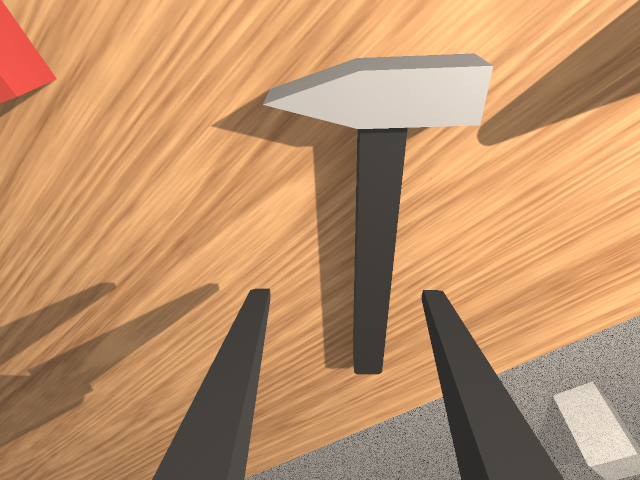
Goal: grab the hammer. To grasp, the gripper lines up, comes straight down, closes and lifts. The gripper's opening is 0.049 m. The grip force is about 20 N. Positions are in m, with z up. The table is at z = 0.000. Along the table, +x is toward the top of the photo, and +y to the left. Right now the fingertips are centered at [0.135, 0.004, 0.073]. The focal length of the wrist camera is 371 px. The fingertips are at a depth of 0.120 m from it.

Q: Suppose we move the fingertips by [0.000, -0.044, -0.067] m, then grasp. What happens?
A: A finger hits the hammer on the way in.
